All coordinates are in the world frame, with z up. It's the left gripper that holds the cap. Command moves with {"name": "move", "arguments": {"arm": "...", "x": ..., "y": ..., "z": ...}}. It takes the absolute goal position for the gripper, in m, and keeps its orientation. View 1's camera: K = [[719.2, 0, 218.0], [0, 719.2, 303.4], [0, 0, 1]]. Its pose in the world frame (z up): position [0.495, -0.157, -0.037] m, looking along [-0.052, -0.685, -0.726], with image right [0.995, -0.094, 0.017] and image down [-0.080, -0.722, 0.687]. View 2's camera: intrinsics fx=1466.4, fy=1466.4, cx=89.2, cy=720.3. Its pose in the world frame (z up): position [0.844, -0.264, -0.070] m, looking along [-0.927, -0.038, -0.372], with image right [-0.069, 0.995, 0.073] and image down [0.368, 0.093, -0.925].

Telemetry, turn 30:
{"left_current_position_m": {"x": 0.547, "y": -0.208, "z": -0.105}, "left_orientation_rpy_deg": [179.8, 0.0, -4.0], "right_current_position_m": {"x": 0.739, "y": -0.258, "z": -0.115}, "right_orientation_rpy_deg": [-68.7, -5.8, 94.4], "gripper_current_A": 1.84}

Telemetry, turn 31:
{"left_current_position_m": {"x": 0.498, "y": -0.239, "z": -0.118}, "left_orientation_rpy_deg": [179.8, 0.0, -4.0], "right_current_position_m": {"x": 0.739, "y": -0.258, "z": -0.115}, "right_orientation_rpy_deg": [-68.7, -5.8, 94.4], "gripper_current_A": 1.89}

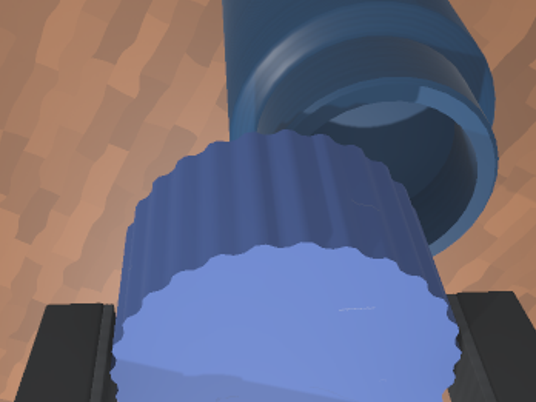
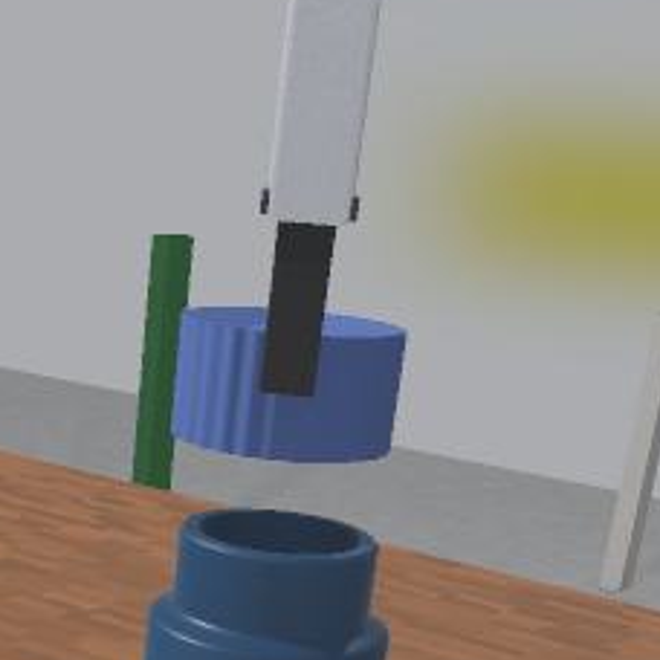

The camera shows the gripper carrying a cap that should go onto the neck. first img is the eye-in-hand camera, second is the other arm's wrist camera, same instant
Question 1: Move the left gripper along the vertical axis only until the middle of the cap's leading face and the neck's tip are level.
{"name": "move", "arguments": {"arm": "left", "x": 0.498, "y": -0.239, "z": -0.135}}

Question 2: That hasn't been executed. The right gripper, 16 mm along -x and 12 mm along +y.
{"name": "move", "arguments": {"arm": "right", "x": 0.723, "y": -0.246, "z": -0.115}}

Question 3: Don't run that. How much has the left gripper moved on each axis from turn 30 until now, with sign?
{"x": -0.049, "y": -0.031, "z": -0.013}
